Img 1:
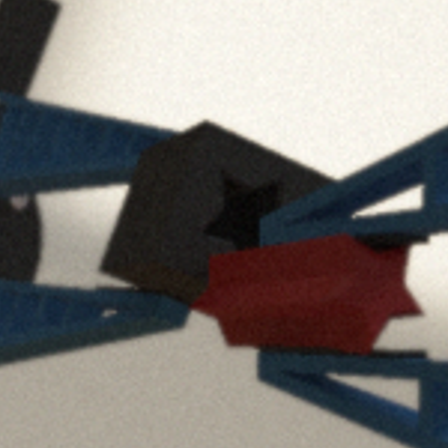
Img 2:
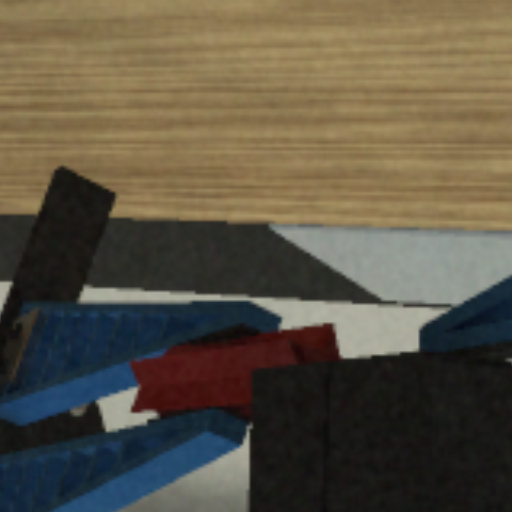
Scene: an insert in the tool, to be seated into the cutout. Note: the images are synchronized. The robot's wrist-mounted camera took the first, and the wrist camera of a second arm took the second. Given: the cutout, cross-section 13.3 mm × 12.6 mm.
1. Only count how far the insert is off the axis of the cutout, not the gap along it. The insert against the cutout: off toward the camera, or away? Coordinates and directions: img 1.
toward the camera
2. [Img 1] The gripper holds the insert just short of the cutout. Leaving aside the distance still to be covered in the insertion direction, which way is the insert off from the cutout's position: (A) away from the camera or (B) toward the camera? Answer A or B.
B
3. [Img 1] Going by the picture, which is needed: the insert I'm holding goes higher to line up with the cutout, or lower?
higher
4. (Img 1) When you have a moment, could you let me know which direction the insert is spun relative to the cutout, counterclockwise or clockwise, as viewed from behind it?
Clockwise
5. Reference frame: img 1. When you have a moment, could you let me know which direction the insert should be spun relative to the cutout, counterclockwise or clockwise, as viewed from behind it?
Counterclockwise
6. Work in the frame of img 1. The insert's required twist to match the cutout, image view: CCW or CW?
CCW
